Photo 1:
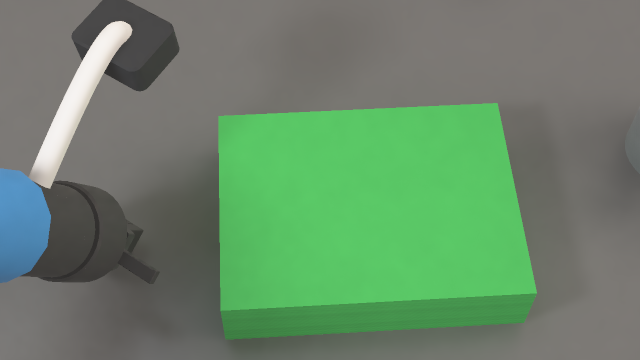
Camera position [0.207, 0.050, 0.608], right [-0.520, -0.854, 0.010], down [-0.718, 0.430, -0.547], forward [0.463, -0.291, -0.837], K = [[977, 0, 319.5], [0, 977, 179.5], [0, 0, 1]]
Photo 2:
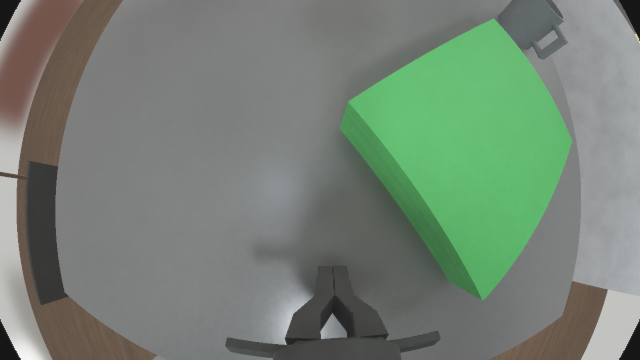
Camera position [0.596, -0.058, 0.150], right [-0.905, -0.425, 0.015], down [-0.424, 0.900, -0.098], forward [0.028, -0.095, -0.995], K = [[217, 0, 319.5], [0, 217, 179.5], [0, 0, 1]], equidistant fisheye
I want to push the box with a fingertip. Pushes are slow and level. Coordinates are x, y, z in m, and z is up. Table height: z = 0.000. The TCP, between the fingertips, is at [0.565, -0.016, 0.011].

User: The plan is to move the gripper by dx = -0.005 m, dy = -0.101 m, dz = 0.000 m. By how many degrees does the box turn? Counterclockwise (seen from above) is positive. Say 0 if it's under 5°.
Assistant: -11
